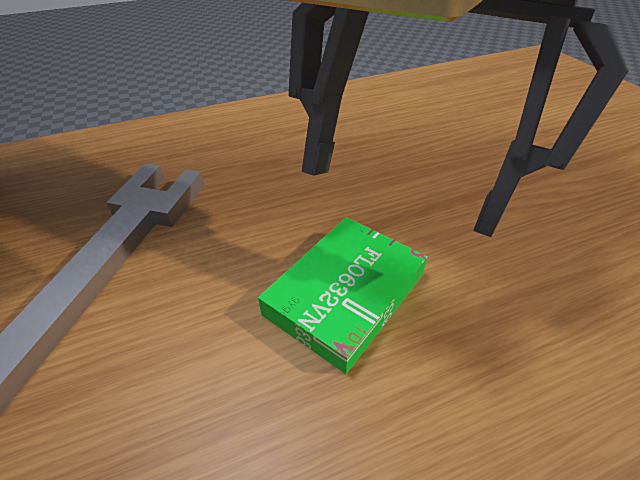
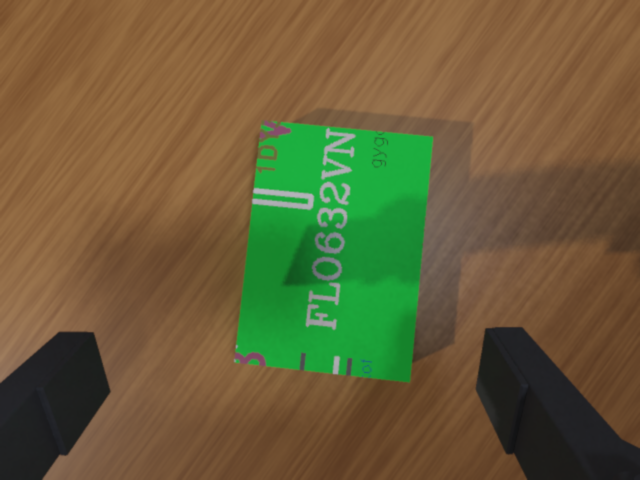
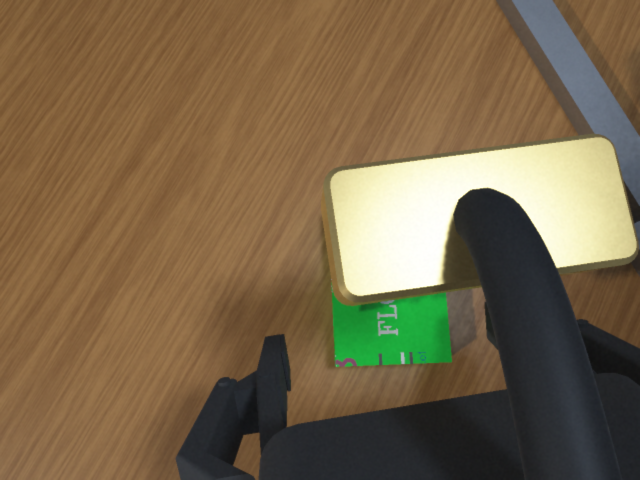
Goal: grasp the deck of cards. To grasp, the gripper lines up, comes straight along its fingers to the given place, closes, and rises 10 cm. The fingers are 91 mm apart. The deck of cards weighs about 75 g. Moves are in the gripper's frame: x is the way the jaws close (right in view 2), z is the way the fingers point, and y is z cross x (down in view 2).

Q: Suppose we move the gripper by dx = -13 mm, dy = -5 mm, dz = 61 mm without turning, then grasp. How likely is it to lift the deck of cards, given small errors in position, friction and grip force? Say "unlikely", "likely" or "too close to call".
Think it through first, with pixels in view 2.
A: Open fingertips: [148, 245] and [389, 241]
Their height above the table: 9 mm
Way in: a finger hits the deck of cards at [399, 279].
Answer: unlikely

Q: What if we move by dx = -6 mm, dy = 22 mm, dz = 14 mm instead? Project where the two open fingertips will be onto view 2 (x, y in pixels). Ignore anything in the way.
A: [125, 390] and [433, 388]

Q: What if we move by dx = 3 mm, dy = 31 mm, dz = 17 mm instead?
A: [163, 405] and [457, 403]

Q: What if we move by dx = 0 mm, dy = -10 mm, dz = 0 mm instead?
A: [94, 327] and [484, 323]

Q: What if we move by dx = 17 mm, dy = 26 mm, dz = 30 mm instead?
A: [215, 365] and [487, 362]

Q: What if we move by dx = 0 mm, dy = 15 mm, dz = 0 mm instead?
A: [116, 409] and [471, 408]

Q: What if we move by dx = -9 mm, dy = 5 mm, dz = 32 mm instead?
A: [131, 309] and [414, 306]
